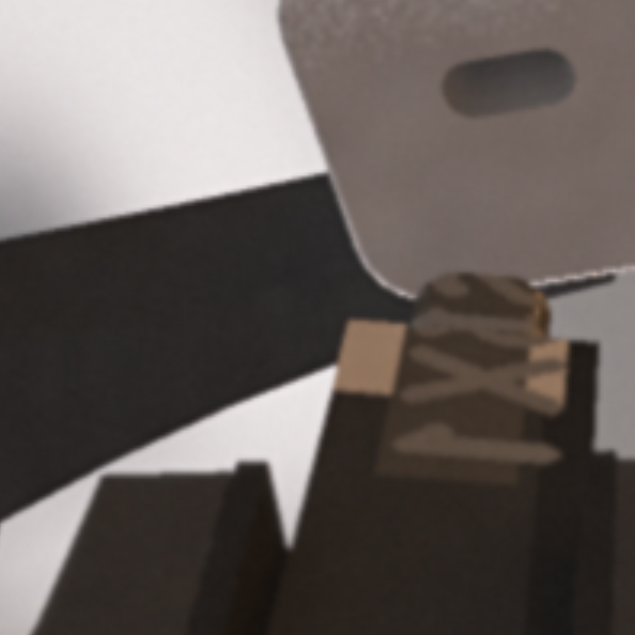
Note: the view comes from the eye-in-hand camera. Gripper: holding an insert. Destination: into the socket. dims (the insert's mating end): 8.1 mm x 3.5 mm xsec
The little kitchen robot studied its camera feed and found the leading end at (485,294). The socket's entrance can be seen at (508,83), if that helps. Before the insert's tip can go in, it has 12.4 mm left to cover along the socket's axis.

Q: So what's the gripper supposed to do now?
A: Tilt the insert's tail end 6 deg away from the camera, pivoting on its leading end. Roll it 17 deg counterclockwise, as seen from its tail end. Shift the insert 7.4 mm towards the camera. Then slide it straight in.
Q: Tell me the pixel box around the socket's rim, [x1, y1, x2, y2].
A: [442, 49, 575, 117]
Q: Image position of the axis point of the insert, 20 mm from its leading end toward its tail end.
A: (458,473)
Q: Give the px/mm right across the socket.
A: 16.3
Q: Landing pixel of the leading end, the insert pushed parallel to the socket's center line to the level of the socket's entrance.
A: (496,187)
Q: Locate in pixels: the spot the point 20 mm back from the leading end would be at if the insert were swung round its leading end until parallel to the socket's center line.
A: (462,506)
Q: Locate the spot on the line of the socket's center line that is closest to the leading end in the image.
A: (497,187)
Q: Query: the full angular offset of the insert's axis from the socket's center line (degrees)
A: 6
